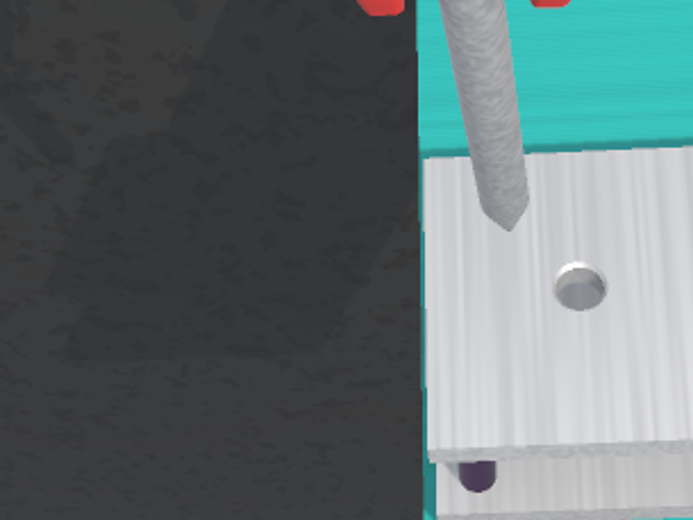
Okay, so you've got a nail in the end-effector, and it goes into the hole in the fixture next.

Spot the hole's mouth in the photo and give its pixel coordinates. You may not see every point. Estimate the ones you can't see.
(579, 286)
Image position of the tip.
(509, 228)
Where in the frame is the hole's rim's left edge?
(555, 286)
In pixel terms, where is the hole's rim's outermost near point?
(579, 307)
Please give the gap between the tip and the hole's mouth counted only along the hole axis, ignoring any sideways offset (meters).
0.0257 m
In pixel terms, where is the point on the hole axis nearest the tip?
(588, 153)
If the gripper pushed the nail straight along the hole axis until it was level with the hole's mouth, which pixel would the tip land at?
(511, 352)
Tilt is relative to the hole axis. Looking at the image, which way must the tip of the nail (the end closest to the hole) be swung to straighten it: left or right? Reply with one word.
left
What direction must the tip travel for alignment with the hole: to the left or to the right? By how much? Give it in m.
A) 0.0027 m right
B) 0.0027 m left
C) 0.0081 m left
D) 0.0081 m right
D
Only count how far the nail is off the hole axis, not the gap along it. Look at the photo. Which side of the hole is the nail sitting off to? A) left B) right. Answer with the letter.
A
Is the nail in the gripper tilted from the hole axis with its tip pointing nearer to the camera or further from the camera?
Further
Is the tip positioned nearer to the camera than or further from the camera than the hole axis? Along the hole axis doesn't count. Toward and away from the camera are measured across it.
Nearer
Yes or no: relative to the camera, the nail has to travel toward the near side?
No
